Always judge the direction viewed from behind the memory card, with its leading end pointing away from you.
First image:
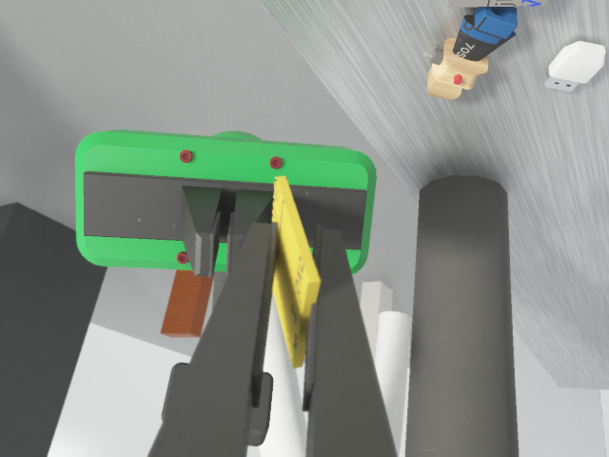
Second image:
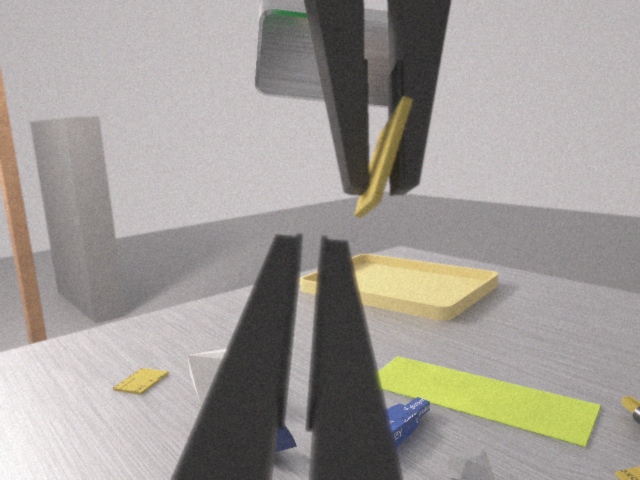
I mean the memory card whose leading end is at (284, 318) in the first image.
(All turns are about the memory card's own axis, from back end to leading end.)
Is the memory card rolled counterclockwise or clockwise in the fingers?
counterclockwise
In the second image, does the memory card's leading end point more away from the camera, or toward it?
toward
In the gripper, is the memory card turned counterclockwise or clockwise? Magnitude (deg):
17.8 degrees counterclockwise
